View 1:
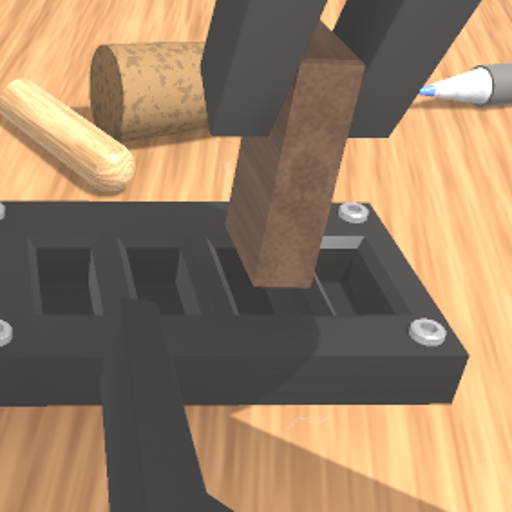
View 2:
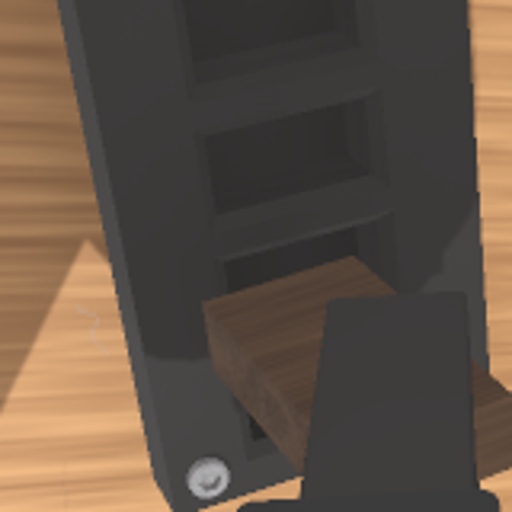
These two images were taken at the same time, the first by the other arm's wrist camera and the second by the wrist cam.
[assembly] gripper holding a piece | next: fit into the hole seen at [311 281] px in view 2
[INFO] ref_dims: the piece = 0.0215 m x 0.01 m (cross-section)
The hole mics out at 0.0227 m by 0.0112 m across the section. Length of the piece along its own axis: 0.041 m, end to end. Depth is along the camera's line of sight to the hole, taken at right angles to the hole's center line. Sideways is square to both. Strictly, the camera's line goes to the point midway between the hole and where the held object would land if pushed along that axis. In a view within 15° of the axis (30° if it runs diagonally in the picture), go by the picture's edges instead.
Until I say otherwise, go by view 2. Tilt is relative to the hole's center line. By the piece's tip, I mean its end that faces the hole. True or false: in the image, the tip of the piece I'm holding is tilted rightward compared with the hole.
False
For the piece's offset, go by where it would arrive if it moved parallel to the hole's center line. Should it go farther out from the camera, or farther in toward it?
Farther out from the camera, 5 mm.
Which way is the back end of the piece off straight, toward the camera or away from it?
Away from the camera, by 3°.
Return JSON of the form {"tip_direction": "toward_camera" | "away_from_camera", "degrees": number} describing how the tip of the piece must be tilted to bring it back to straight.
{"tip_direction": "away_from_camera", "degrees": 3}
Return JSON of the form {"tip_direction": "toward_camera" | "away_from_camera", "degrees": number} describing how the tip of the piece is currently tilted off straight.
{"tip_direction": "toward_camera", "degrees": 3}
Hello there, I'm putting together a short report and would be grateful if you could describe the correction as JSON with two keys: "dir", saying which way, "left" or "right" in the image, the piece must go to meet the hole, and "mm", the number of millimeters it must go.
{"dir": "right", "mm": 6}
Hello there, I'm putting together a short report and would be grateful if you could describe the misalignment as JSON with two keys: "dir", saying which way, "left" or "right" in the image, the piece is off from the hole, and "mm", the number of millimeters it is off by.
{"dir": "left", "mm": 6}
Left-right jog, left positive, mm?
-6 mm
